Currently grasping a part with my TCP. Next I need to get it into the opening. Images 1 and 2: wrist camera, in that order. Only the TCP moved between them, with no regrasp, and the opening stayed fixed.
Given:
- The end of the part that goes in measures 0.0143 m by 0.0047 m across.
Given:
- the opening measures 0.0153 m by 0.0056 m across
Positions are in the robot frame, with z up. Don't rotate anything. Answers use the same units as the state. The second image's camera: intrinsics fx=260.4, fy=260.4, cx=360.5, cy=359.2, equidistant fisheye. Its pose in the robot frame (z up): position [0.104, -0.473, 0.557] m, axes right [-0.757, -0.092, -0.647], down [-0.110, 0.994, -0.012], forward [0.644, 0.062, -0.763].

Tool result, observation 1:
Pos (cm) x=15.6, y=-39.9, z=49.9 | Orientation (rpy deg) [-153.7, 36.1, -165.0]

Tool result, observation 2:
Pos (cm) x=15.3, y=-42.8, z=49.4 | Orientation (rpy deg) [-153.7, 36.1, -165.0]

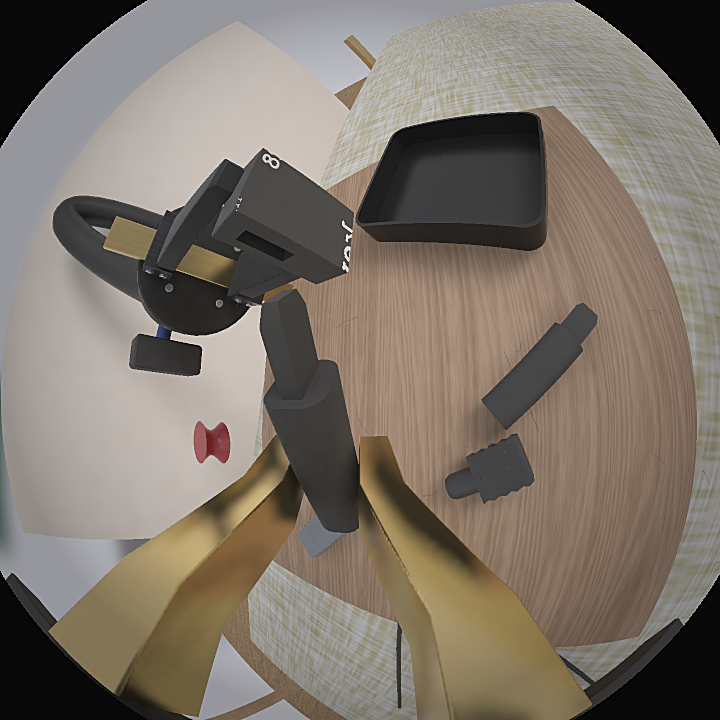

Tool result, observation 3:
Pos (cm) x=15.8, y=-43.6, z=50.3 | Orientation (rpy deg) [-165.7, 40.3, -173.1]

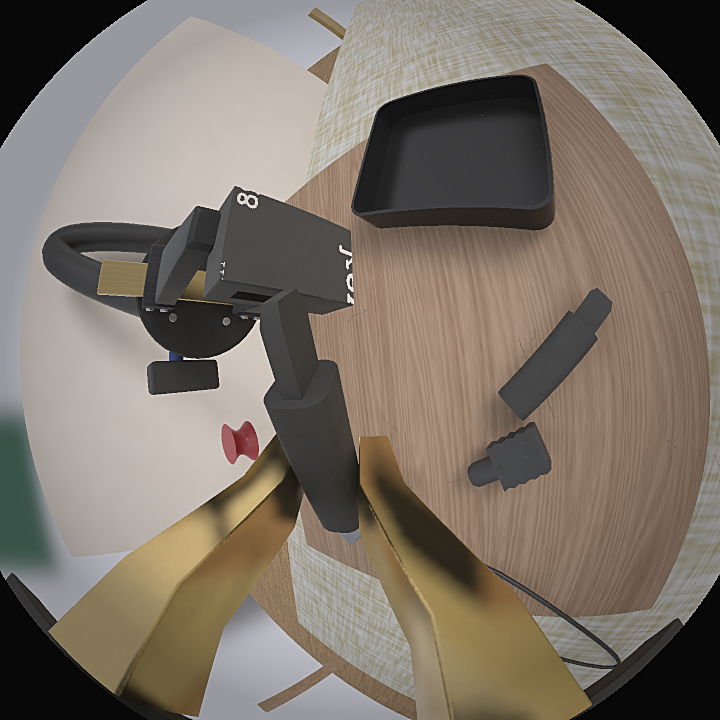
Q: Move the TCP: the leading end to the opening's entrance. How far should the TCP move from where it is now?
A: x=1.2, y=-0.1, z=-0.2
